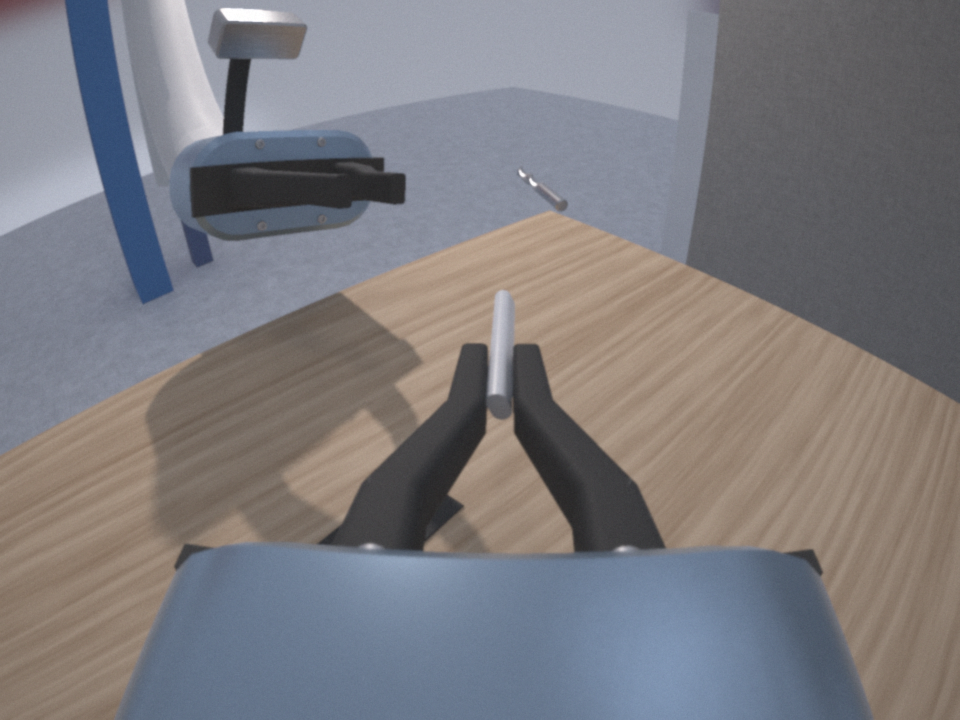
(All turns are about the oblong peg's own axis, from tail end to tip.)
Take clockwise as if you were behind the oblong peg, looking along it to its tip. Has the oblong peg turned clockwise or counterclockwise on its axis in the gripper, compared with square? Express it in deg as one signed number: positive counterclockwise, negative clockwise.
24
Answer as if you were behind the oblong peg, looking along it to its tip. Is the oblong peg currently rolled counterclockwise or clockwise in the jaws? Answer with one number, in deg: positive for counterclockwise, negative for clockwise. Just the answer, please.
24
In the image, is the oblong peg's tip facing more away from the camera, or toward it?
away
